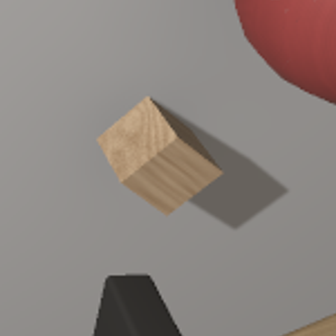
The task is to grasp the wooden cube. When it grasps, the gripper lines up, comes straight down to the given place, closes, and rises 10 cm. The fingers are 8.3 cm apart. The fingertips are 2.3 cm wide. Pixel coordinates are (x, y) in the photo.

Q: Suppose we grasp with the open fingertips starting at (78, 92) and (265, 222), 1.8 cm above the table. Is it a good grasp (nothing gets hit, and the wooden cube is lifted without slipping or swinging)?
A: Yes
